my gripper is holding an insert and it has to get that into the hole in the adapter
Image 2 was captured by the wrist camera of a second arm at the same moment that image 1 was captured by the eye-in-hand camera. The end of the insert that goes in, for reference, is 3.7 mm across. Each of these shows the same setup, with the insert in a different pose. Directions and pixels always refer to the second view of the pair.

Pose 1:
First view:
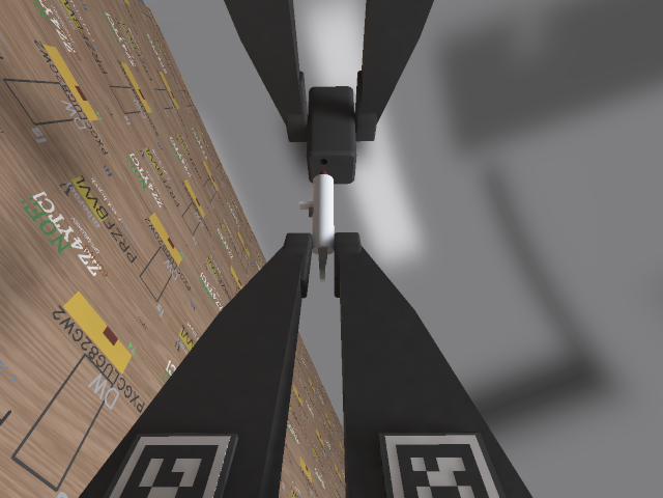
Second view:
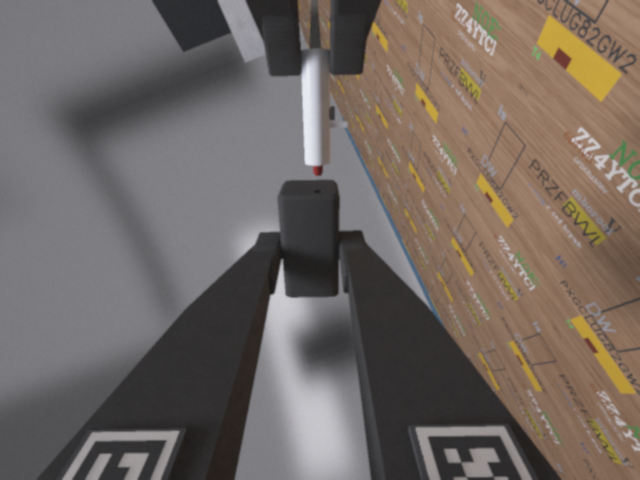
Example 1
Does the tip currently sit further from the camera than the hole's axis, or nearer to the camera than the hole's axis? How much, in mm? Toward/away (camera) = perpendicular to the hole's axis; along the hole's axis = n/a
further, 0.1 mm
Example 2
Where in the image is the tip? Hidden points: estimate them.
[318, 175]

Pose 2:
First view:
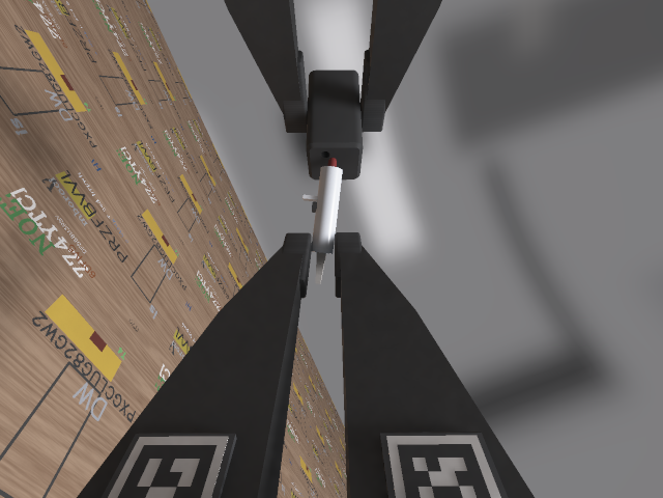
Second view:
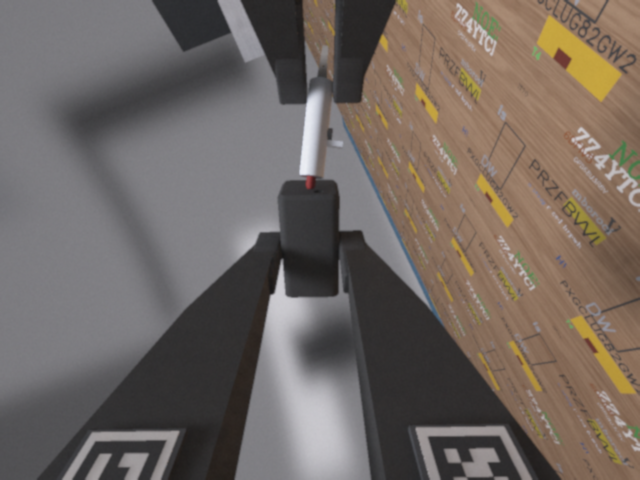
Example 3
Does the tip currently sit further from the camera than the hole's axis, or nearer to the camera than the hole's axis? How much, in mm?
further, 1.8 mm
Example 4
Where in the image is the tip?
[310, 188]

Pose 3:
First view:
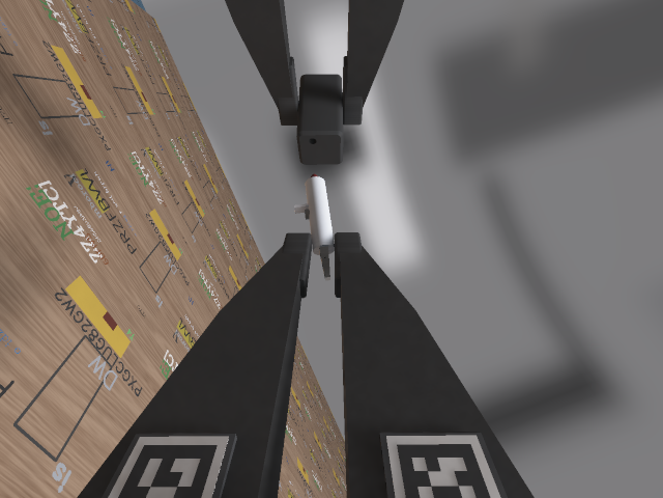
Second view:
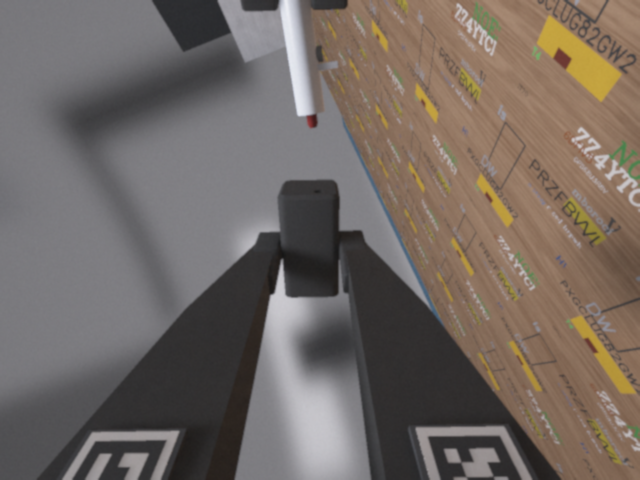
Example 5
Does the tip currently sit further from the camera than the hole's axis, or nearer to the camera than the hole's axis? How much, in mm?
nearer, 1.1 mm
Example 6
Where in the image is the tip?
[313, 127]

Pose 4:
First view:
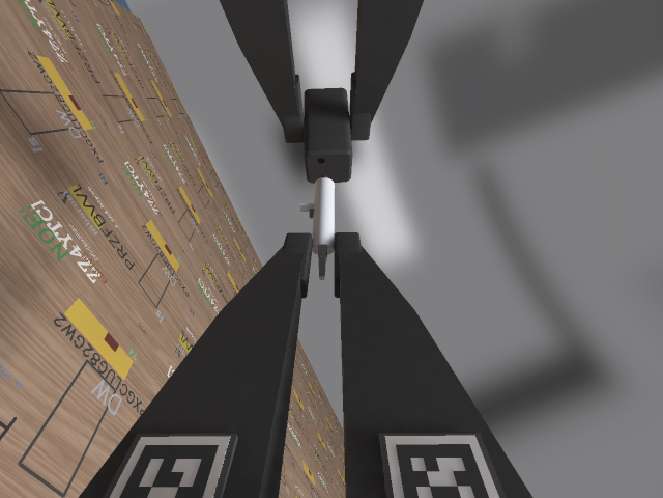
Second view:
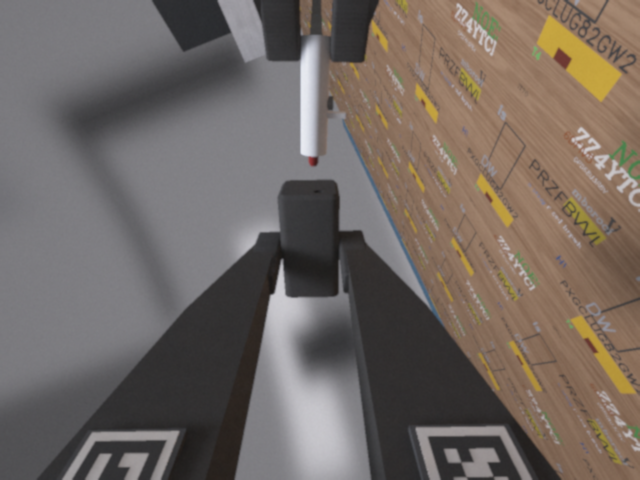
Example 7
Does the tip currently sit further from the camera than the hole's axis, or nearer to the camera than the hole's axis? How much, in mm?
further, 0.5 mm
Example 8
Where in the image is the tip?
[313, 165]
